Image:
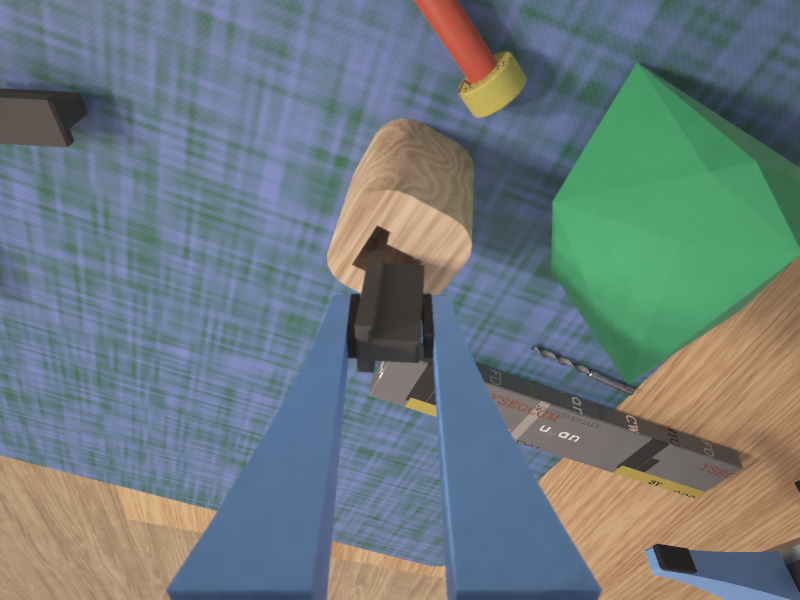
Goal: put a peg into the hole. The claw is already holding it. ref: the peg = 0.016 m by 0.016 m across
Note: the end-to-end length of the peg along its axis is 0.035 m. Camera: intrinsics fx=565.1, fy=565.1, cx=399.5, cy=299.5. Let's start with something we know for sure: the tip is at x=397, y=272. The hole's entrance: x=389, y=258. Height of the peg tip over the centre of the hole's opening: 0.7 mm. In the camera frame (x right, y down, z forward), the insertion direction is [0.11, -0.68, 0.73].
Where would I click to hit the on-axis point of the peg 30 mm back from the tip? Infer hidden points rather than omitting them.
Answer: x=389, y=340

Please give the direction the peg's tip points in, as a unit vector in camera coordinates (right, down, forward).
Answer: [0.07, -0.62, 0.78]

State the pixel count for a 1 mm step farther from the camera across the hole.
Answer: 2.6

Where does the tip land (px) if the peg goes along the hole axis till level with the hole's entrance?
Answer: x=397, y=271

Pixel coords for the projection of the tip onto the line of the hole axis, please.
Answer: x=389, y=259

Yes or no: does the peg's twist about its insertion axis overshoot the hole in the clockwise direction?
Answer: No

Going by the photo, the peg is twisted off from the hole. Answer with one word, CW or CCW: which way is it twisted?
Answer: CCW

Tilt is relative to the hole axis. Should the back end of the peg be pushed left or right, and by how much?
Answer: Left, 2°

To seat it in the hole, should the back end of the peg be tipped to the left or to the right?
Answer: left

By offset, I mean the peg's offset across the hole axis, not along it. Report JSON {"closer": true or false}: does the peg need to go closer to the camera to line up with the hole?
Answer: {"closer": true}

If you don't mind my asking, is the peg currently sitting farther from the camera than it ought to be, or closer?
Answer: farther

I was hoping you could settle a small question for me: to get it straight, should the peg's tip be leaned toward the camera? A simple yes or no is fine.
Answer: Yes
